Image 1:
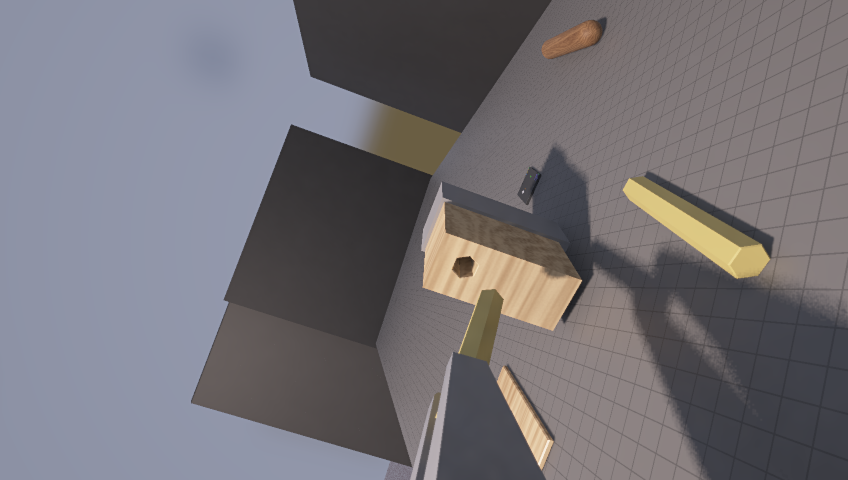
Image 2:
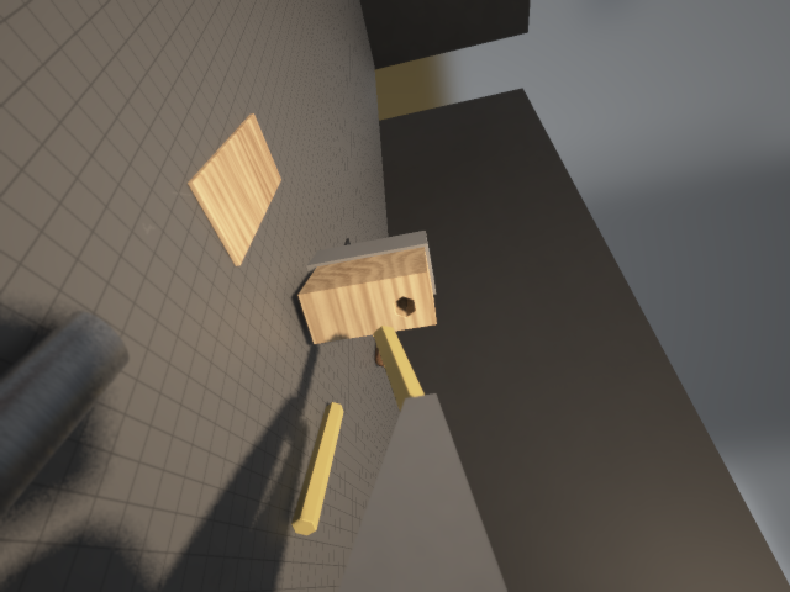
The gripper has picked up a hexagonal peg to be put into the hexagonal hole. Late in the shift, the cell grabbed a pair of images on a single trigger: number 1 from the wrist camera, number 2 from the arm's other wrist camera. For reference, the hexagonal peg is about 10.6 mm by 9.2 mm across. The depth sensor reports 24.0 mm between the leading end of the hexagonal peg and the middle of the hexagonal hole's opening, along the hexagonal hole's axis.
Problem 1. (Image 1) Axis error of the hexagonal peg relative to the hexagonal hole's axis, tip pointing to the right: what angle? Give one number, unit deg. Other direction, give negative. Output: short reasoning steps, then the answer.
Tip at (490, 299)
30 mm back along its center line: (479, 336)
If it were straight, that would be at (499, 346)
The difference has a component of 18.4 px to the left
At about 3.04 px/mm, that's 18.4 / 3.04 = 6.1 mm
Its back end leans asin(6.1 / 30) = 12° that way, so its tip points to the right
Answer: 12

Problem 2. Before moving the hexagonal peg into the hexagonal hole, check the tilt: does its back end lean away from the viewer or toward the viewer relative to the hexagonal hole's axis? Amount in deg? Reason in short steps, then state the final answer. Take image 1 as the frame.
Tip at (490, 299)
30 mm back along its center line: (479, 336)
If it were straight, that would be at (499, 346)
The difference has a component of 11.0 px toward the viewer
At about 2.49 px/mm, that's 11.0 / 2.49 = 4.4 mm
Its back end leans asin(4.4 / 30) = 8° that way, so its tip points away from the viewer
Answer: 8 degrees toward

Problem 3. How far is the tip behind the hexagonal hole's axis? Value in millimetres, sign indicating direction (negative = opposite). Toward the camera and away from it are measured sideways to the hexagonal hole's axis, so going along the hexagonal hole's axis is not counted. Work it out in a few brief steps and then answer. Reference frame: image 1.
Image 1: tip at (490, 299), hexagonal hole at (465, 267)
Image 2: tip at (384, 335), hexagonal hole at (404, 307)
Let g be the gap along the axis, d the offset away from image 1's camera, and s the offset to the right in image 1
s ≈ 8.1 mm
In image 1 it looks 13.8 mm out along the axis: 0.45 g + 0.89 d - 0.04 s = 13.8
In image 2 it looks 12.9 mm out along the axis: 0.42 g - 0.65 d + 0.63 s = 12.9
Solving: g = 24.2 mm, d = 3.6 mm
Answer: 3.6

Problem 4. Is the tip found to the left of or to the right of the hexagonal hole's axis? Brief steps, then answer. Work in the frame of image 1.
Tip at (490, 299), hexagonal hole at (465, 267)
Gap along the axis ≈ 24.0 mm
Pushed straight in, it lands at (484, 271)
Its miss has a component of 18.4 px to the right
Scale that way ≈ 2.27 px/mm
Offset = 18.4 / 2.27 = 8.1 mm
Answer: Right
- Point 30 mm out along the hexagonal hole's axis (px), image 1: (469, 302)
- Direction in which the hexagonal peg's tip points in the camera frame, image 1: [0.26, -0.28, 0.92]
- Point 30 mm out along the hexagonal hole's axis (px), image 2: (403, 337)
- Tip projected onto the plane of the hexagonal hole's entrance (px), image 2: (387, 311)
